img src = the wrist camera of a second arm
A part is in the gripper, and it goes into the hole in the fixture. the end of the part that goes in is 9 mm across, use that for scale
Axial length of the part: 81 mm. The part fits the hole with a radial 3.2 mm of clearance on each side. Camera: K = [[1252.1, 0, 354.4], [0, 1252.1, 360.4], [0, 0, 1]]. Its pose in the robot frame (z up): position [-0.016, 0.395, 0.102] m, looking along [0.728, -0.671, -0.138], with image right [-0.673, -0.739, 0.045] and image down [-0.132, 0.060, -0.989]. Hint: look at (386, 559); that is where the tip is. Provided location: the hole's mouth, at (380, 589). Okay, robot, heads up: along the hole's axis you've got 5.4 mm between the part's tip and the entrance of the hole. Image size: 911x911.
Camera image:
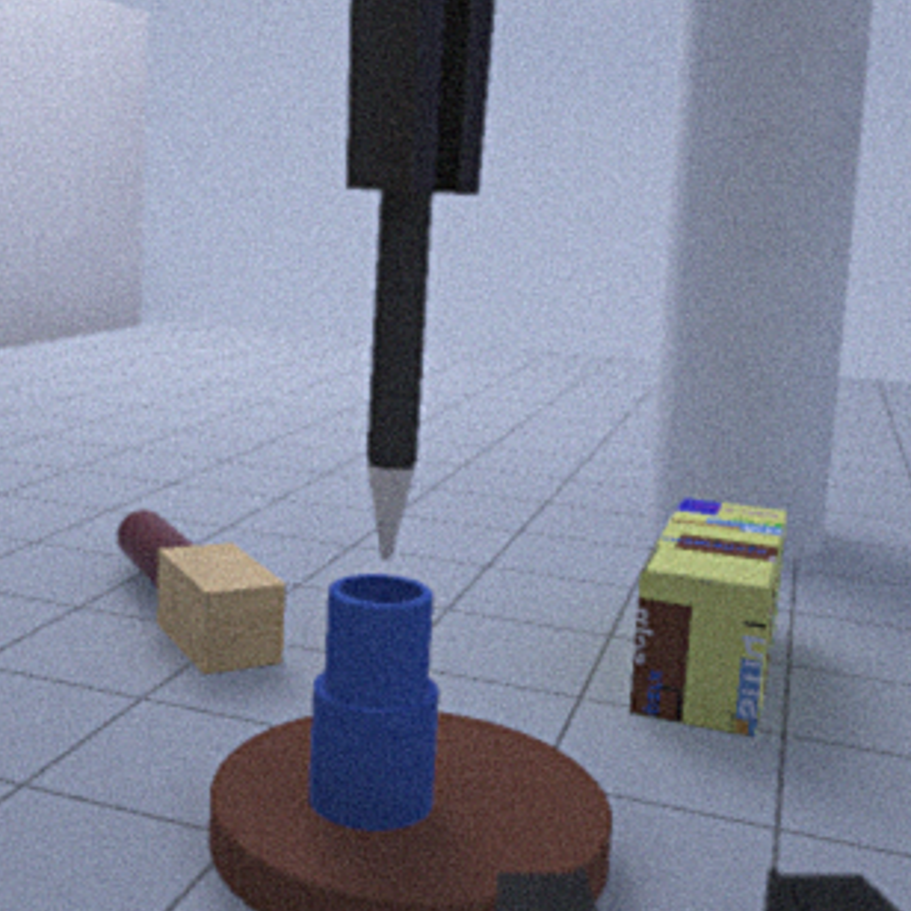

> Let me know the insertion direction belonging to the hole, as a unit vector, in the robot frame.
[0.00, 0.00, -1.00]
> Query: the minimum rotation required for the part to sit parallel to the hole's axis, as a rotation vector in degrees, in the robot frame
[0, 0, 0]
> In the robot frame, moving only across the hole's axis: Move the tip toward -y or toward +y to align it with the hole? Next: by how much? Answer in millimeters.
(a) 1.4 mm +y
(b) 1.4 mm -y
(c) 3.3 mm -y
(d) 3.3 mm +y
a
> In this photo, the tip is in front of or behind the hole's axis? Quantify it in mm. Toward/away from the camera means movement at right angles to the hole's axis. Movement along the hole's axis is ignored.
1.3 mm behind
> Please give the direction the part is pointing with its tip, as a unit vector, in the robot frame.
[0.01, 0.00, -1.00]
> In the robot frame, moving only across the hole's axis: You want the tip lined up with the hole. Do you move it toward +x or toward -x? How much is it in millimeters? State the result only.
0.5 mm -x
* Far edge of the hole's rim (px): (381, 576)
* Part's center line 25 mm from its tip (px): (393, 426)
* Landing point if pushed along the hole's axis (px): (384, 587)
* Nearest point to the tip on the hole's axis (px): (382, 561)
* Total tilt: 0°
